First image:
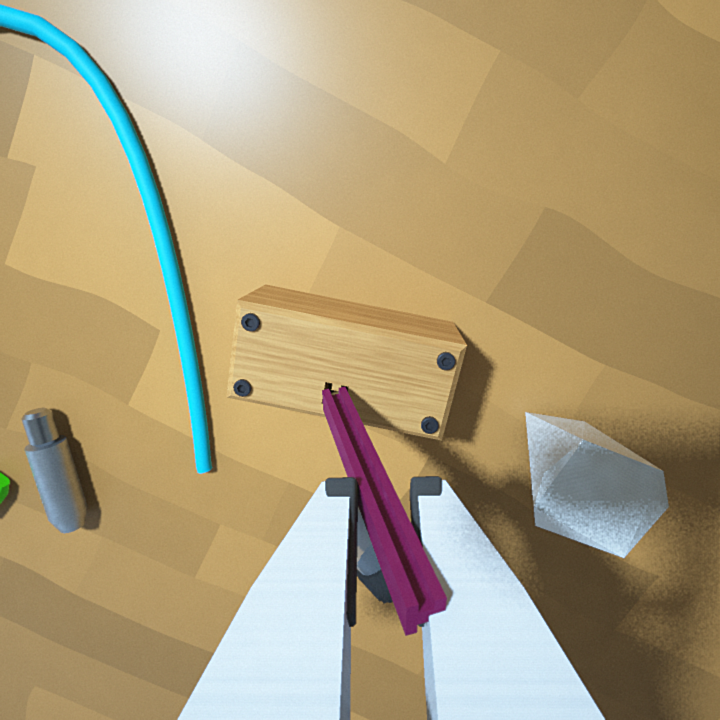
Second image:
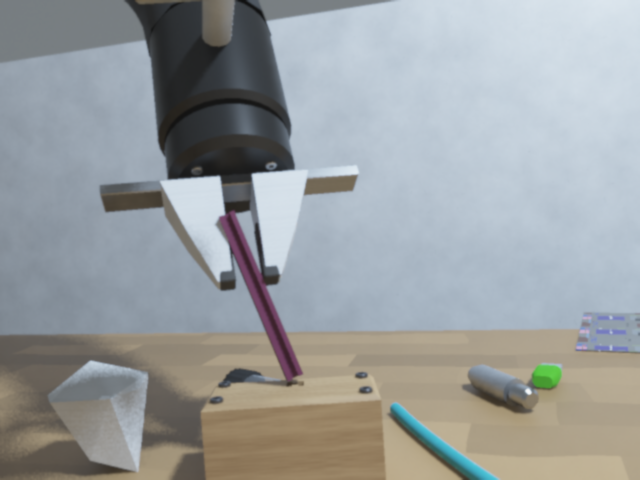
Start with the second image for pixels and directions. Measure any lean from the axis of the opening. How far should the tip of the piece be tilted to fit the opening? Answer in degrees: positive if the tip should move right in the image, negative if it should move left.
-19°

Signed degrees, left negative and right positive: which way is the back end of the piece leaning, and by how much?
-19°

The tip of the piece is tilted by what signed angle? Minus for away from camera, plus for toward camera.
+7°
